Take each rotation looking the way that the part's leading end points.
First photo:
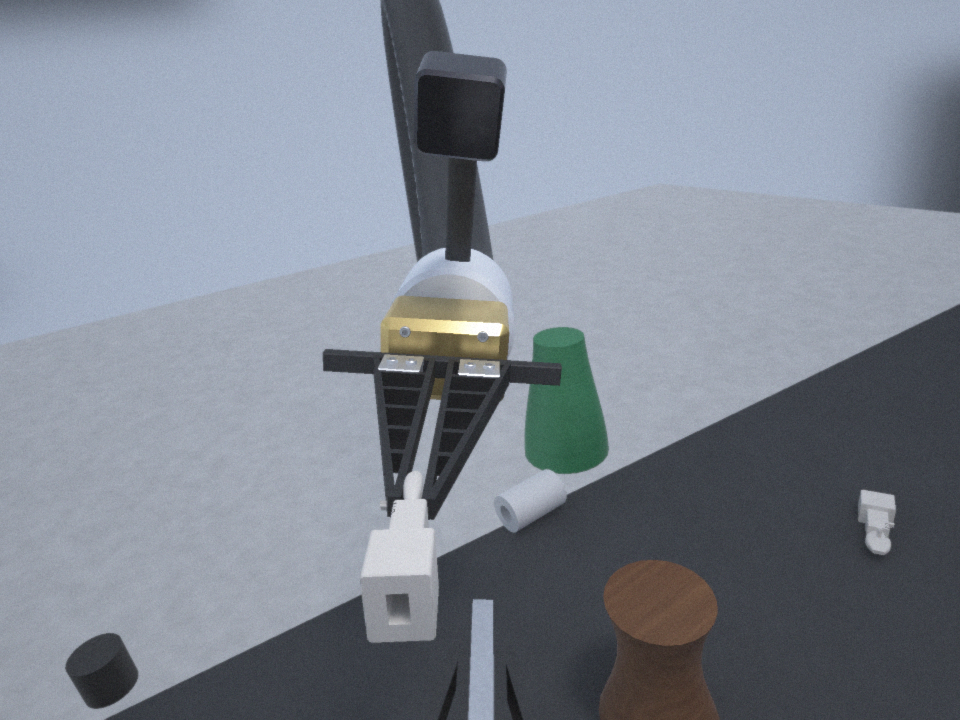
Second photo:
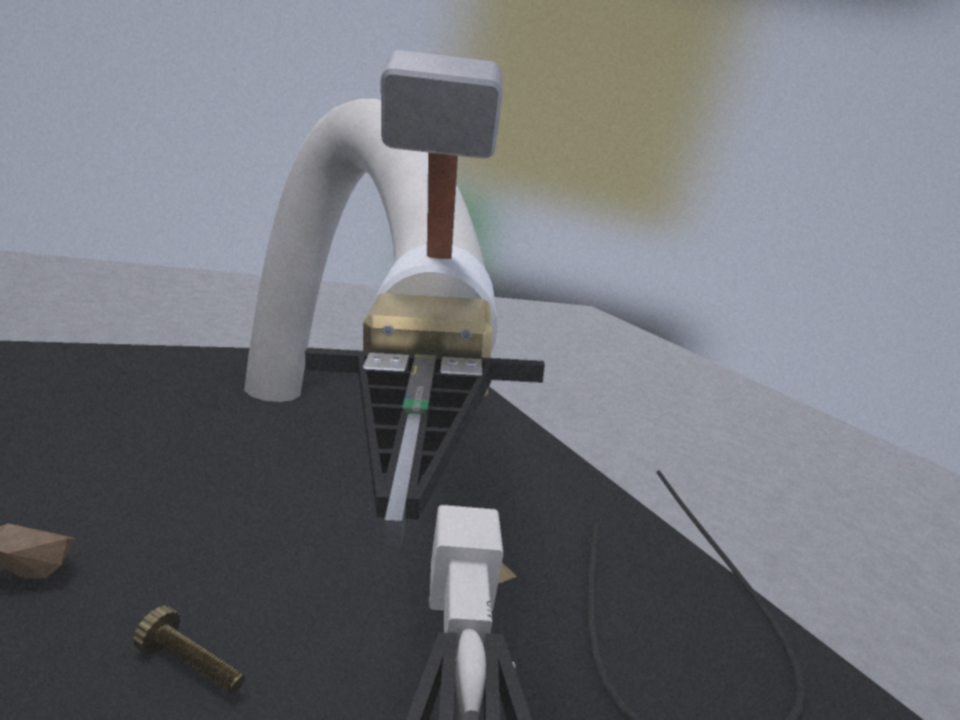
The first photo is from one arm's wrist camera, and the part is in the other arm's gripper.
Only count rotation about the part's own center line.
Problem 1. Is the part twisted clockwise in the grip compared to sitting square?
yes
